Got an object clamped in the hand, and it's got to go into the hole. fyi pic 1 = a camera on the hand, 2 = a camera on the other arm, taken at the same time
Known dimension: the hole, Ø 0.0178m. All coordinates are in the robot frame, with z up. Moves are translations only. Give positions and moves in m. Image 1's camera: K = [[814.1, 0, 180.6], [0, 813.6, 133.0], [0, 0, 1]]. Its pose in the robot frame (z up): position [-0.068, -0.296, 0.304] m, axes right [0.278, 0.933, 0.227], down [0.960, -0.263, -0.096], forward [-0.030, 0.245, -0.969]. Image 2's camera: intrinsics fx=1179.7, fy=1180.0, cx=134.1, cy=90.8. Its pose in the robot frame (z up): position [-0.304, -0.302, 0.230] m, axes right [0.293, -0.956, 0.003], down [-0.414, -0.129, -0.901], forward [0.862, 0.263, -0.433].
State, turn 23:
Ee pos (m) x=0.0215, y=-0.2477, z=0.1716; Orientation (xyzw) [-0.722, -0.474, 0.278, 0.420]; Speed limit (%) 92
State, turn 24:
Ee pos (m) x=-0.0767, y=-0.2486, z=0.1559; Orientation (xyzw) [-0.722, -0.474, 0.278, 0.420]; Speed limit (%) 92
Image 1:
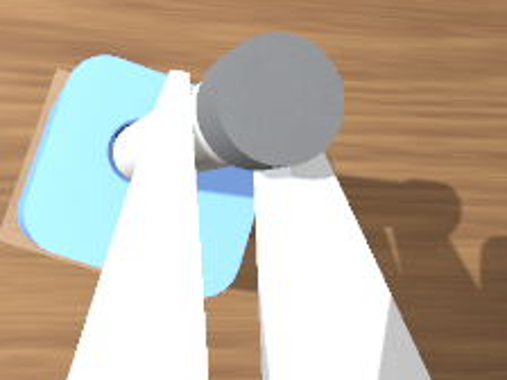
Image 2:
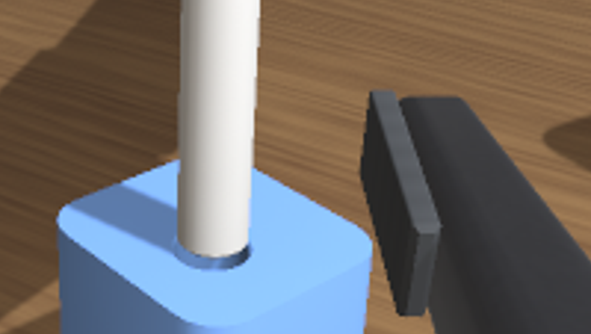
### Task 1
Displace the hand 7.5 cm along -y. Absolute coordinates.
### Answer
x=-0.0767, y=-0.3236, z=0.1559
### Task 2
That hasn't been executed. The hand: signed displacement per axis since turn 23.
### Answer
x=-0.0982, y=-0.0009, z=-0.0157
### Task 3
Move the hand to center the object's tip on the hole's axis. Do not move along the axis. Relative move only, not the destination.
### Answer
x=-0.0003, y=0.0001, z=0.0000
